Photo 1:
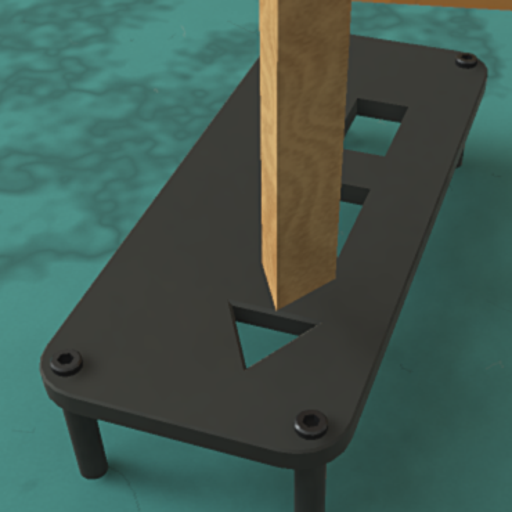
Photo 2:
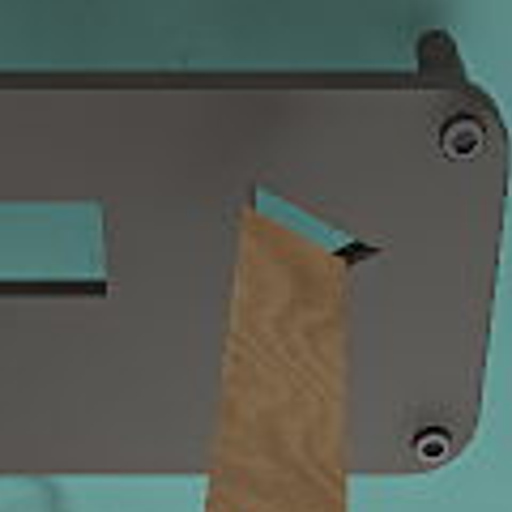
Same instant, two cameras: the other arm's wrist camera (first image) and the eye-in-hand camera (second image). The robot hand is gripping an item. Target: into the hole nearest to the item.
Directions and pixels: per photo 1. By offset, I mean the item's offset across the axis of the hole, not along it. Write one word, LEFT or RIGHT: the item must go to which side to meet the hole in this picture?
LEFT

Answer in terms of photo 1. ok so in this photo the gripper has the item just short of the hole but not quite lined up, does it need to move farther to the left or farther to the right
farther to the left

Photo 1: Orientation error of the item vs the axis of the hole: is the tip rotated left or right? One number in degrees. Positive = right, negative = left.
-1

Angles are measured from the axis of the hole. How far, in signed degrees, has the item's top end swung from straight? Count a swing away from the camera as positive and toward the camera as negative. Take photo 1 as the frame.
+3°

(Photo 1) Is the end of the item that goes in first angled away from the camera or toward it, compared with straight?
toward

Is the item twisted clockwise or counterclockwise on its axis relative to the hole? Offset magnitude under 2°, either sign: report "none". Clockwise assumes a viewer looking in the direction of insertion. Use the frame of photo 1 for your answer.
none
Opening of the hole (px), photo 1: [265, 329]
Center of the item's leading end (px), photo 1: [291, 283]
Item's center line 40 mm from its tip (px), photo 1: [295, 25]
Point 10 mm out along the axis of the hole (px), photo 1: [263, 281]
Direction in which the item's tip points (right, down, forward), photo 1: [-0.01, 0.71, 0.71]
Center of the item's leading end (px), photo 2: [277, 258]
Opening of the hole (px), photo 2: [294, 250]
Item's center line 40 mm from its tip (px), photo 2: [259, 496]
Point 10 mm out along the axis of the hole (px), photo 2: [296, 295]
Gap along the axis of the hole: 9.0 mm
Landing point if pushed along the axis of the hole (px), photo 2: [276, 219]
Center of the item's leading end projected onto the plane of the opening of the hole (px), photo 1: [291, 326]
